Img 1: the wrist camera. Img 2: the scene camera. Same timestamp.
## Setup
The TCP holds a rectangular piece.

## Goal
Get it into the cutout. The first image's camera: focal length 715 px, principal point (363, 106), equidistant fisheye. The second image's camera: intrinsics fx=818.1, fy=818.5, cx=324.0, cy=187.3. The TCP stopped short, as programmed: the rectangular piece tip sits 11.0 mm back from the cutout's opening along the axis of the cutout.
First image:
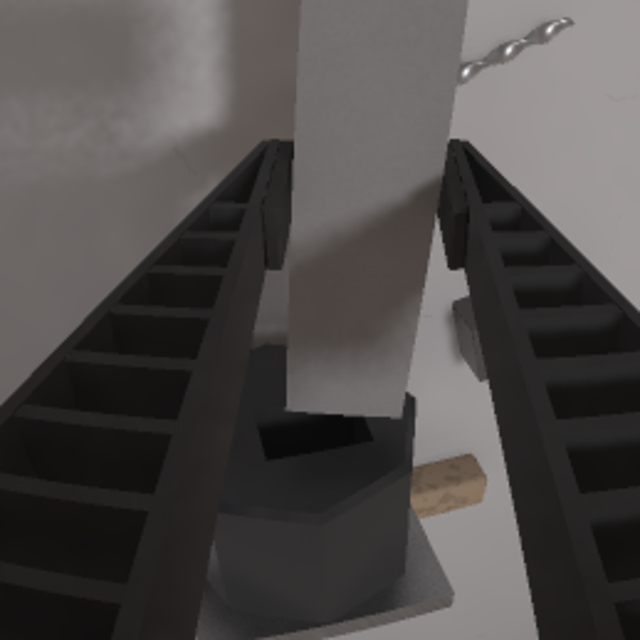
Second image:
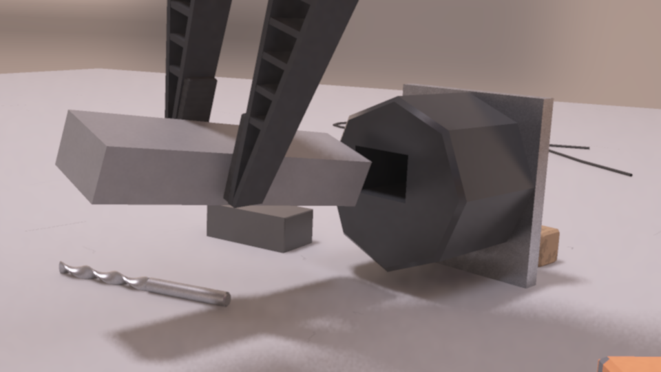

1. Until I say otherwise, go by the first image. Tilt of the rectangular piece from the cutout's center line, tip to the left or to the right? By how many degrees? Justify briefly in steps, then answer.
Tip at (344, 386)
50 mm back along its center line: (365, 170)
If it were straight, that would be at (340, 154)
The difference has a component of 23.3 px to the right
At about 6.21 px/mm, that's 23.3 / 6.21 = 3.8 mm
Its rear end leans asin(3.8 / 50) = 4° that way, so its tip points to the left
=> Left, 4°
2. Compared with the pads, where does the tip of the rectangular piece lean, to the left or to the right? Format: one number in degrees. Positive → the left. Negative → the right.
5
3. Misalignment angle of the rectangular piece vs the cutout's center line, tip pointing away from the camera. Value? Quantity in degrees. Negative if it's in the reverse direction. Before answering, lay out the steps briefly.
Tip at (344, 386)
50 mm back along its center line: (365, 170)
If it were straight, that would be at (340, 154)
The difference has a component of 14.1 px nearer to the camera
At about 2.53 px/mm, that's 14.1 / 2.53 = 5.6 mm
Its rear end leans asin(5.6 / 50) = 6° that way, so its tip points further from the camera
=> 6
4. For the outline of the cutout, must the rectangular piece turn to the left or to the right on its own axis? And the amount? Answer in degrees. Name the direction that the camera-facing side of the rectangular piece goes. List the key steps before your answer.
Across its tip, its midline runs from (289, 382) to (399, 389)
Matched to the cutout, that would run from (290, 394) to (397, 377)
So it's rolled about 17° to the left
=> Right, 17°
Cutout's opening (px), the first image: (312, 426)
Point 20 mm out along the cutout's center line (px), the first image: (307, 352)
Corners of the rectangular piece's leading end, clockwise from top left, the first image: (292, 355), (398, 362), (401, 417), (285, 410)
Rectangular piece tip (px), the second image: (340, 168)
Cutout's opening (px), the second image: (379, 173)
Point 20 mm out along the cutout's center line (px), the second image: (336, 180)
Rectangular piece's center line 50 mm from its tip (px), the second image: (209, 162)
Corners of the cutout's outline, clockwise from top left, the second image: (355, 145), (408, 154), (405, 203), (353, 191)
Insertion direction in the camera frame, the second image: [0.70, -0.11, 0.70]
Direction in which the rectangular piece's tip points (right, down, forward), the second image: [0.73, 0.02, 0.69]
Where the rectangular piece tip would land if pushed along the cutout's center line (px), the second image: (364, 165)
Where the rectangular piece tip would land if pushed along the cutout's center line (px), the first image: (345, 425)
